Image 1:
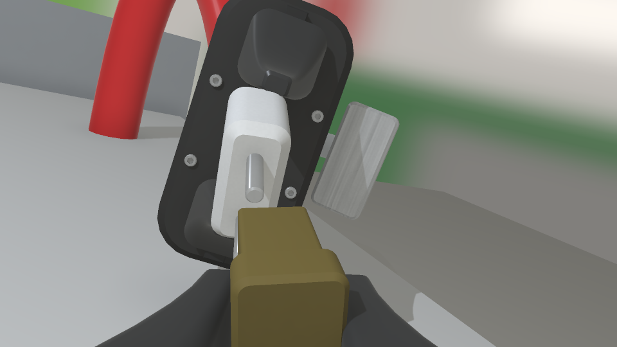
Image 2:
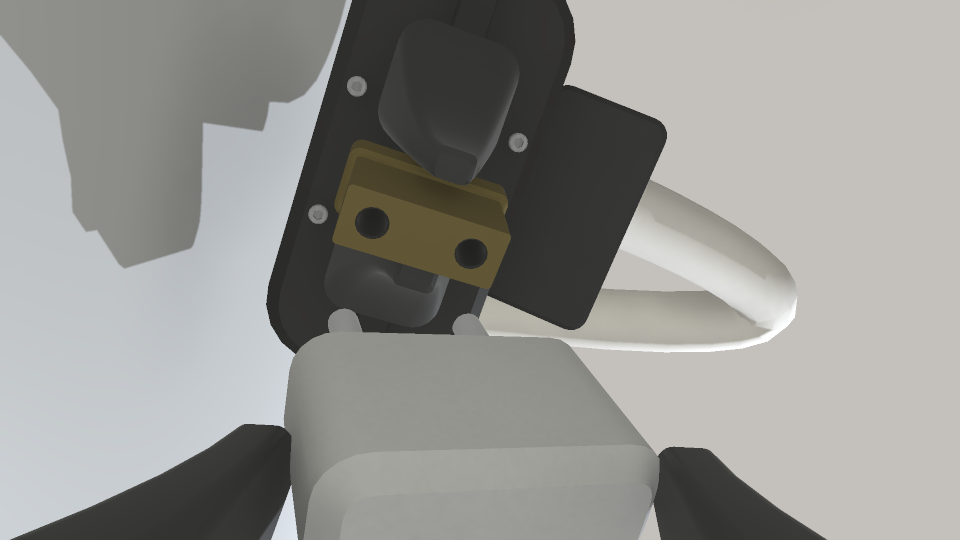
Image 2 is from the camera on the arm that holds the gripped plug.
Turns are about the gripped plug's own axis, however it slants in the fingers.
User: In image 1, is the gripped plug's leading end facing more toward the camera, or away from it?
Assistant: toward
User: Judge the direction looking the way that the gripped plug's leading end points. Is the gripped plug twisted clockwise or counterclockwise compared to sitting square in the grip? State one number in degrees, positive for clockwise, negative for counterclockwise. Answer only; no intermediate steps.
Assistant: +10
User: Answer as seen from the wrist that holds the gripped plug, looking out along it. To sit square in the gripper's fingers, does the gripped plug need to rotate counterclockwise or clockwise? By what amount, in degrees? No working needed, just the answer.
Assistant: 10° counterclockwise
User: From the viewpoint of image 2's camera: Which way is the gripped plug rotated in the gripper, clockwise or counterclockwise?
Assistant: clockwise
